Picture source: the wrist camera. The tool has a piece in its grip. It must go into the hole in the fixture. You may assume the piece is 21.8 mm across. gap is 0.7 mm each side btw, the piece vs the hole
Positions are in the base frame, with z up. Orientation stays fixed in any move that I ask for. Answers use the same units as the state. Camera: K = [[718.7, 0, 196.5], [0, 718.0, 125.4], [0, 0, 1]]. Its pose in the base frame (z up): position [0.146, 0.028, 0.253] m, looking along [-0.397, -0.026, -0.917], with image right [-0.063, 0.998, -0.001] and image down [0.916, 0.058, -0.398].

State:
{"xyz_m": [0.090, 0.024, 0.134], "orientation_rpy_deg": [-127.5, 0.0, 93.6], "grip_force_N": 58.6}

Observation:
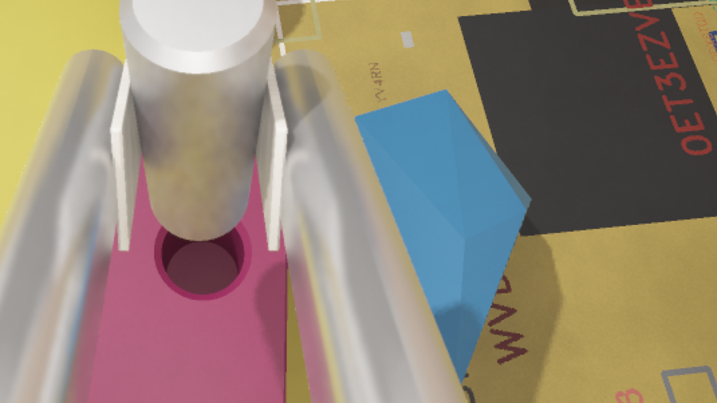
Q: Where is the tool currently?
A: [0.090, 0.024, 0.134]

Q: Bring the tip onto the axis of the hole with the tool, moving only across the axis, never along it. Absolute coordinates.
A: [0.091, 0.025, 0.134]

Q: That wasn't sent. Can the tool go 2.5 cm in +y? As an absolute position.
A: [0.090, 0.049, 0.134]
